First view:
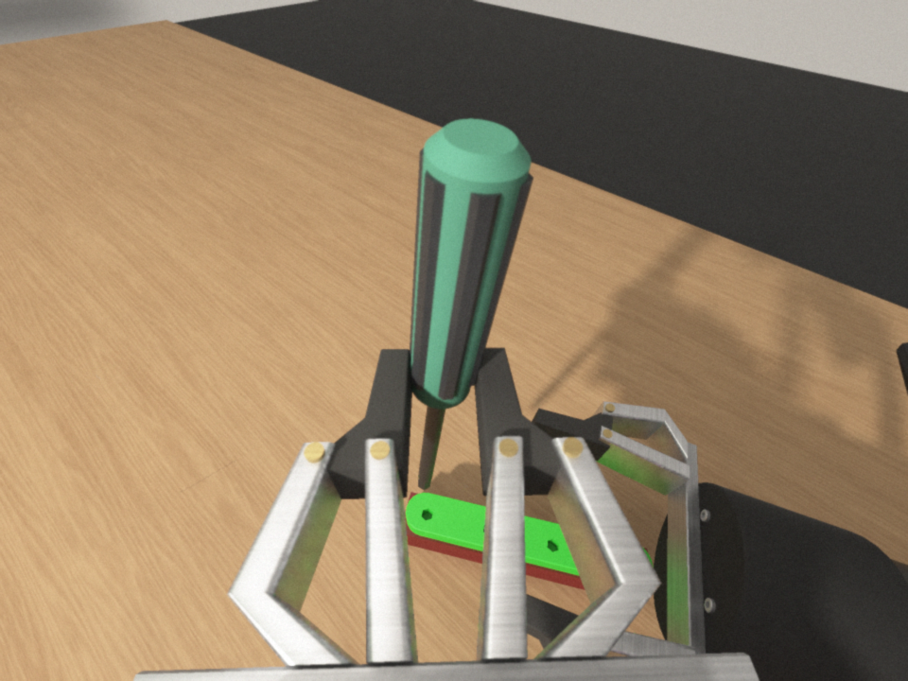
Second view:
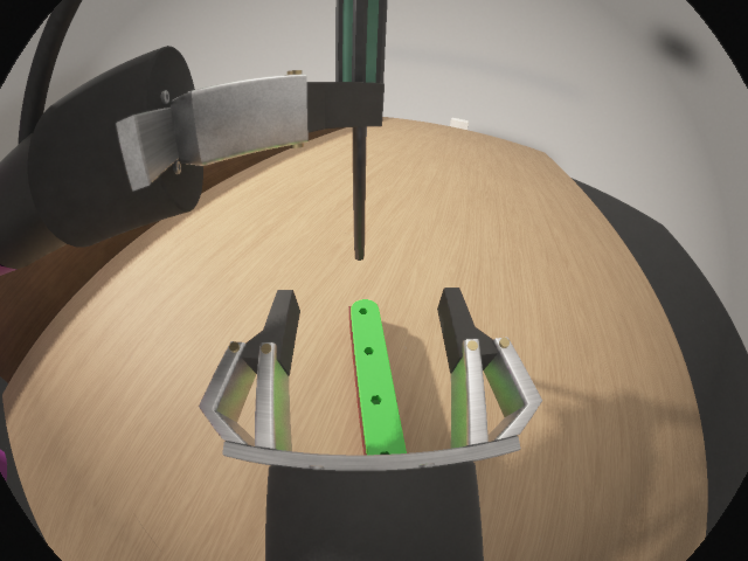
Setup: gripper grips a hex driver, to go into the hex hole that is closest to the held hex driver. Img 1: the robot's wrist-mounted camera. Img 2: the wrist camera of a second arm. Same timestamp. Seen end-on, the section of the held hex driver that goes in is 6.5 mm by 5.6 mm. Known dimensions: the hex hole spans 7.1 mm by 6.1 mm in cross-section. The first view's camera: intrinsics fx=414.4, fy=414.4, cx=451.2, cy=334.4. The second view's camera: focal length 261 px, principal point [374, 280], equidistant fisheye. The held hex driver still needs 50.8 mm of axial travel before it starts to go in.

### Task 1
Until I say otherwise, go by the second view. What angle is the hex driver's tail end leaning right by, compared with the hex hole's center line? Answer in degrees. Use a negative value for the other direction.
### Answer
-0.8

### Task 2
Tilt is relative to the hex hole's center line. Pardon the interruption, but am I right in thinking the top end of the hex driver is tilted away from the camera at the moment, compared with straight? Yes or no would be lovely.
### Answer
No

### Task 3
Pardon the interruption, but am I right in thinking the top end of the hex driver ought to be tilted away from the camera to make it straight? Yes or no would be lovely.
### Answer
Yes

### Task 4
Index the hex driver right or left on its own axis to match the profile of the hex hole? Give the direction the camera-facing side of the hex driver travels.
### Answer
left

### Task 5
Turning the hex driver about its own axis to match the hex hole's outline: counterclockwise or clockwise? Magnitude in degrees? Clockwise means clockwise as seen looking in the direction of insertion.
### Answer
14.0 deg clockwise

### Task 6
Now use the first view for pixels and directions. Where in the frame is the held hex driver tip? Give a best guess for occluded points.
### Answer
[424, 483]

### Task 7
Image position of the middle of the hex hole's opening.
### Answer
[427, 514]

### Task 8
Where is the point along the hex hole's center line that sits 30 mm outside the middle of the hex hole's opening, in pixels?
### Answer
[426, 494]

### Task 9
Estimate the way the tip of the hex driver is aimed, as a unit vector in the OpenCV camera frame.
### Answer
[-0.11, 0.63, 0.77]

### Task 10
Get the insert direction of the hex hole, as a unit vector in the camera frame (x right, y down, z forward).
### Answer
[-0.03, 0.67, 0.74]

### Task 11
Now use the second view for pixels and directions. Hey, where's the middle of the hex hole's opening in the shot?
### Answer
[363, 311]

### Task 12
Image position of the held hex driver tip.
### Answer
[359, 257]

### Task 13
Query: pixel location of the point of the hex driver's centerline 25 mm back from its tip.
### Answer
[359, 225]

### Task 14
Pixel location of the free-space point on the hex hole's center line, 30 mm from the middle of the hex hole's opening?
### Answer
[364, 282]

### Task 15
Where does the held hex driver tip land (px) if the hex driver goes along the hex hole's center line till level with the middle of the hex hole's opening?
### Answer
[359, 311]

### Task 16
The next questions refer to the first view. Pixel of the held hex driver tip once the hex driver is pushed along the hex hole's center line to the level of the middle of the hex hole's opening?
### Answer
[425, 519]
